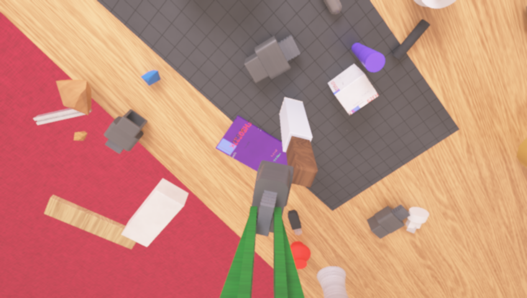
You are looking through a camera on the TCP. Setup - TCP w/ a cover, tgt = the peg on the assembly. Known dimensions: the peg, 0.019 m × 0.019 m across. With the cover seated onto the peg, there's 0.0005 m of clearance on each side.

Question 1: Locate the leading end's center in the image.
[274, 178]

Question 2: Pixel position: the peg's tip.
[303, 178]

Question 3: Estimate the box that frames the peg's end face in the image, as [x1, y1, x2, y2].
[292, 169, 315, 186]

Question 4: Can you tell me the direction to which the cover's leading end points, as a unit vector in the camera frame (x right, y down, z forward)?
[0.14, -0.34, 0.93]

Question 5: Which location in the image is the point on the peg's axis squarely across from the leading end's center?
[305, 187]

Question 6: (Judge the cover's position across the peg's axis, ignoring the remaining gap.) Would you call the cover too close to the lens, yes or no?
Yes

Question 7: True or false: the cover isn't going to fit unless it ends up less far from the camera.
False

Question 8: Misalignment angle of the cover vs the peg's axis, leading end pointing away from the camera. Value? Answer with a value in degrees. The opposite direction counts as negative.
11

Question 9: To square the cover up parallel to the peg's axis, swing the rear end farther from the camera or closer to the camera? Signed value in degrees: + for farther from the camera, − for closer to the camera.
11

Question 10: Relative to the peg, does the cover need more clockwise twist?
Yes.

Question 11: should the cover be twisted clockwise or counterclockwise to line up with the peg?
clockwise

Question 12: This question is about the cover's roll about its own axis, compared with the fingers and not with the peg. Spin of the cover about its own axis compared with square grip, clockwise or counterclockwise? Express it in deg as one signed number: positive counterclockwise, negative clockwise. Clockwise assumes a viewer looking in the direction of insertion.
-8

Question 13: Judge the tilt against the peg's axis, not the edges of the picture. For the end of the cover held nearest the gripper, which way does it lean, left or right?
left

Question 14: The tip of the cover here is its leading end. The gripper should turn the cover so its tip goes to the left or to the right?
So the tip goes to the left.
